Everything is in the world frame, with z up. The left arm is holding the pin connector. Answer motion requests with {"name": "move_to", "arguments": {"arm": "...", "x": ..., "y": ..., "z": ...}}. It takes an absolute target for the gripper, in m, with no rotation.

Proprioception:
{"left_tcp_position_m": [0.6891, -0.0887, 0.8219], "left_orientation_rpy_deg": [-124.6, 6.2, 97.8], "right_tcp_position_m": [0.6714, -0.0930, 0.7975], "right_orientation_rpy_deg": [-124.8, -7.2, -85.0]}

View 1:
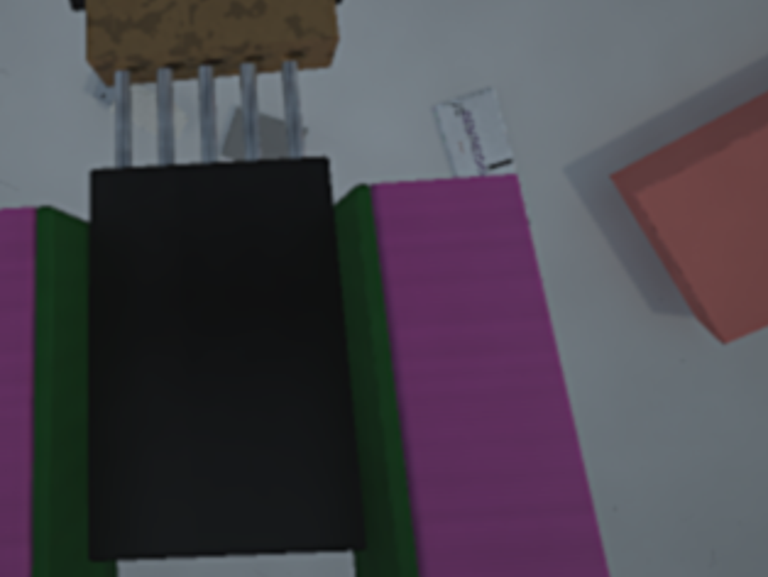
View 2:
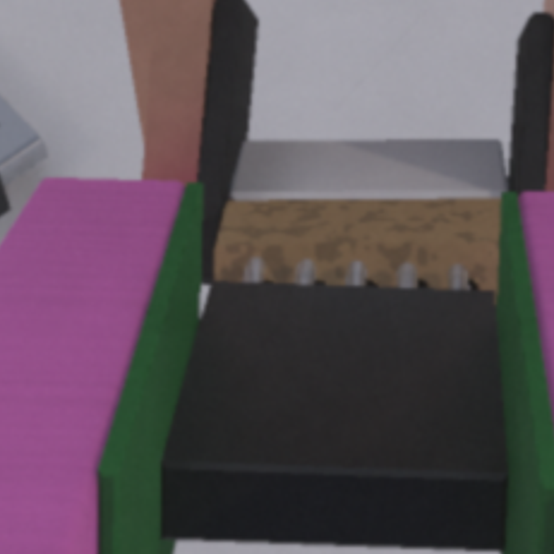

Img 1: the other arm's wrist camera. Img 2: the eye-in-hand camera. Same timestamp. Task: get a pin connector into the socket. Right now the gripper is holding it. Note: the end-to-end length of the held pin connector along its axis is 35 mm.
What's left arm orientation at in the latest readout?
[-124.6, 6.2, 97.8]

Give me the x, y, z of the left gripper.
[0.6891, -0.0887, 0.8219]

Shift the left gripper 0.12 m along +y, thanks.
{"name": "move_to", "arguments": {"arm": "left", "x": 0.6891, "y": 0.0313, "z": 0.8219}}
